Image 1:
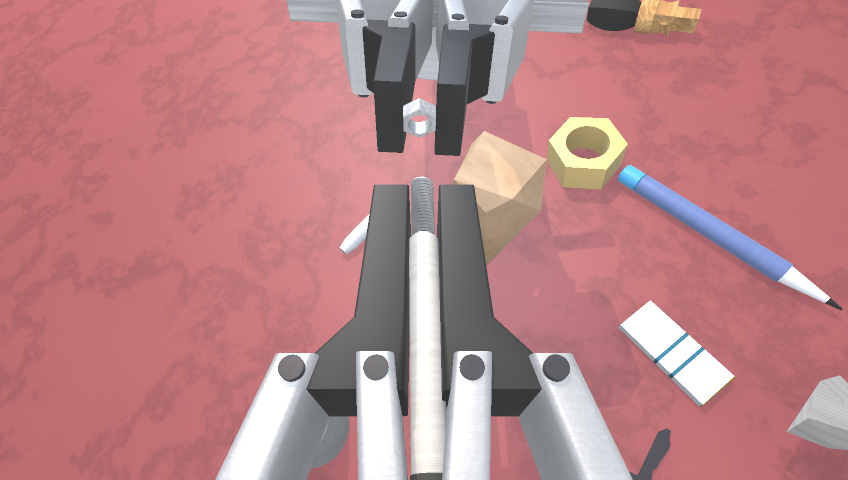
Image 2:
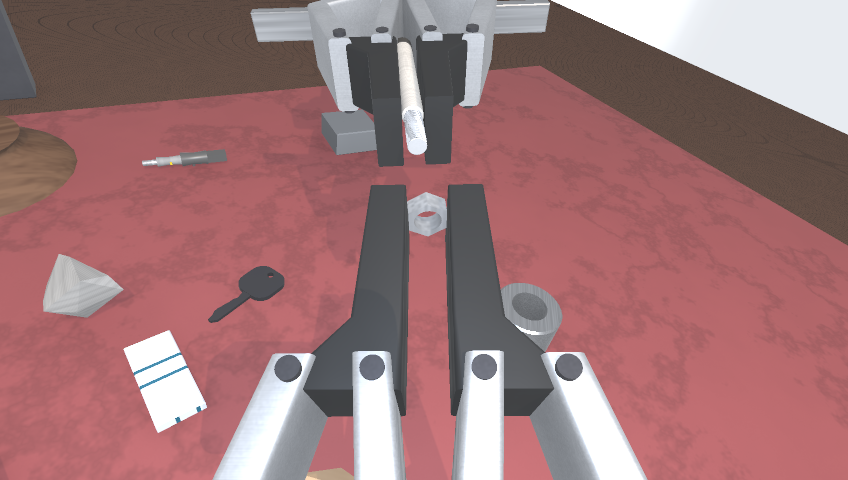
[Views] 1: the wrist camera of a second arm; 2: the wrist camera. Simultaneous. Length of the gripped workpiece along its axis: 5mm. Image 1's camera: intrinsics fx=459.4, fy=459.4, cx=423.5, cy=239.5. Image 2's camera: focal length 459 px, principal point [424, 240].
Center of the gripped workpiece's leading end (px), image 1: [419, 124]
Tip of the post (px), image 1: [421, 183]
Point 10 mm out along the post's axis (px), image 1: [421, 155]
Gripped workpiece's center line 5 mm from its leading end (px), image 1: [419, 113]
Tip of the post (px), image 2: [417, 146]
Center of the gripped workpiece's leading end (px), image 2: [425, 207]
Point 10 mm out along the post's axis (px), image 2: [420, 166]
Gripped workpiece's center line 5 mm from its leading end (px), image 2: [427, 221]
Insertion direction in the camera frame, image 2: [-0.09, -0.70, 0.71]
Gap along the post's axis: 24 mm
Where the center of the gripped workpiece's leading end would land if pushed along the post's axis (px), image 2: [418, 153]
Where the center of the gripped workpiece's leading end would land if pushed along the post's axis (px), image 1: [421, 189]
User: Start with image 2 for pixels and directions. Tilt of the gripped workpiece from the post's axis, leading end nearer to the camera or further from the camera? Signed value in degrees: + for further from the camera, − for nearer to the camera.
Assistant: -2.6
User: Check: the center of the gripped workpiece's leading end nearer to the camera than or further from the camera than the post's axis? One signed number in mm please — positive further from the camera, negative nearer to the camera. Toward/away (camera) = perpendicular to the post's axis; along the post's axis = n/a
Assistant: 2
